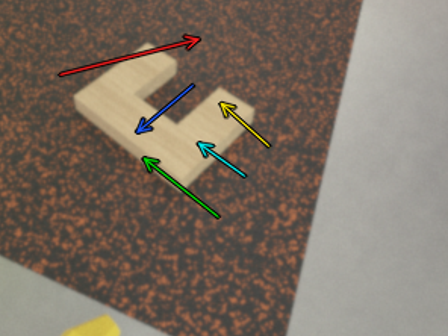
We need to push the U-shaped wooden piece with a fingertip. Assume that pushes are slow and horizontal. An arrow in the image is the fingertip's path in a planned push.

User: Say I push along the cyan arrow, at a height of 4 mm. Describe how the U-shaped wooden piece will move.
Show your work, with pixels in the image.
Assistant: The push goes from (244, 176) to (199, 143).
In the image, it goes mostly left.
The center of mass is at (157, 113).
The push's line passes through the center of mass.
Pushing left, through the center of mass, slides it with almost no turn.
Answer: It slides along with almost no turn.
